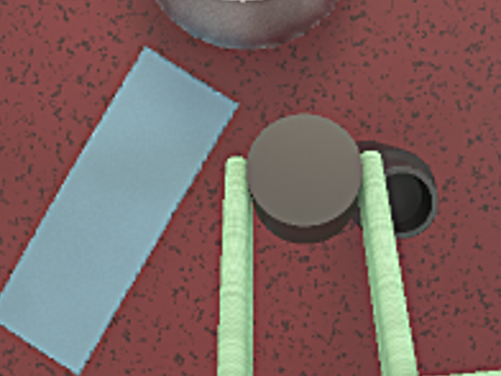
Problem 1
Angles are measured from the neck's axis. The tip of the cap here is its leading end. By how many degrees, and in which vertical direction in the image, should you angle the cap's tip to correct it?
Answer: 19° up
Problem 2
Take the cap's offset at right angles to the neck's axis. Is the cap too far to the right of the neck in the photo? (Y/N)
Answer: N
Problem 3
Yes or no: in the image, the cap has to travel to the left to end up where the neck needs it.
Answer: No
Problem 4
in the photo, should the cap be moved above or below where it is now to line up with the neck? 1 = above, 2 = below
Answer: 2
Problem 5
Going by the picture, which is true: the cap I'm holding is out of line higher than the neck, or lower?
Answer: higher
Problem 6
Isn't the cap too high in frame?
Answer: Yes
